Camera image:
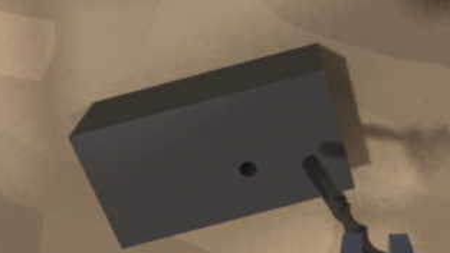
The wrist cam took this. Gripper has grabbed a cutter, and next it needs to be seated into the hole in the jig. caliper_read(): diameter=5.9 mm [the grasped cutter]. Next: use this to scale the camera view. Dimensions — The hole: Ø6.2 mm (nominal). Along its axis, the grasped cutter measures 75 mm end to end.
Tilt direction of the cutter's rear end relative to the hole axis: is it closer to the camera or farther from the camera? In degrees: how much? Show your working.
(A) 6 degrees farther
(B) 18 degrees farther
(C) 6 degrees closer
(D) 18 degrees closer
Leading end at (310, 163)
50 mm back along its center line: (354, 227)
If it were straight, that would be at (321, 248)
The difference has a component of 17.2 px closer to the camera
At about 3.29 px/mm, that's 17.2 / 3.29 = 5.2 mm
Its rear end leans asin(5.2 / 50) = 6° that way, so its leading end points farther from the camera
Final answer: C
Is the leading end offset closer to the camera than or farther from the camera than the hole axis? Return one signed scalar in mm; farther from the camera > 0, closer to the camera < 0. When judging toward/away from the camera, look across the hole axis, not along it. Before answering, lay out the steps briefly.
Leading end at (310, 163), hole at (248, 169)
Gap along the axis ≈ 20.3 mm
Pushed straight in, it lands at (307, 138)
Its miss has a component of 29.8 px closer to the camera
Scale that way ≈ 2.5 px/mm
Offset = 29.8 / 2.5 = 11.9 mm
Final answer: -11.9
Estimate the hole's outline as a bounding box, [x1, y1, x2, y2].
[239, 162, 256, 177]
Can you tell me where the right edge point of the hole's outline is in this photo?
(256, 169)
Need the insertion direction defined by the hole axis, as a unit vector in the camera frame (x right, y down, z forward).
[-0.10, -0.43, 0.90]
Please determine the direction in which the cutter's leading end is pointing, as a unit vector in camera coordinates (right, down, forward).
[-0.27, -0.33, 0.91]
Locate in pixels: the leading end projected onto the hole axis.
(246, 196)
